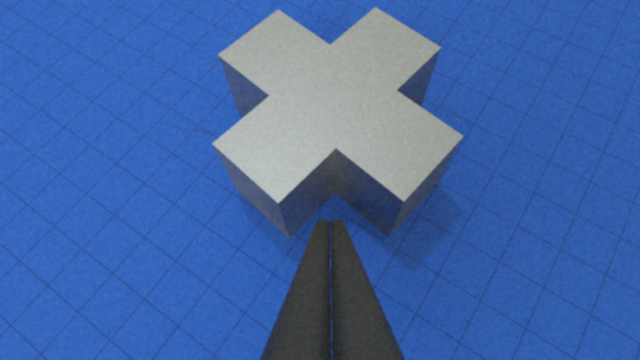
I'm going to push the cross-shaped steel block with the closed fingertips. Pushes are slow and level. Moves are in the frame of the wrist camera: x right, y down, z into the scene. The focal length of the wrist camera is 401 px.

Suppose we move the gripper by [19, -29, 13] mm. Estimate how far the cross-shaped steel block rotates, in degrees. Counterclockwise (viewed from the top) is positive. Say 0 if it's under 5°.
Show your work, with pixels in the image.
The push goes from [330, 235] to [385, 147].
In the image, it goes mostly up.
The center of mass is at [332, 122].
The push's line passes right of the center of mass.
Pushing up, right of the center of mass, turns it counterclockwise.
Answer: 24

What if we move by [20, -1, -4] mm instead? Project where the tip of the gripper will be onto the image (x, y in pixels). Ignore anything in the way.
[397, 235]

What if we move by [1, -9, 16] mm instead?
[332, 204]

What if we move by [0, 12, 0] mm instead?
[328, 272]
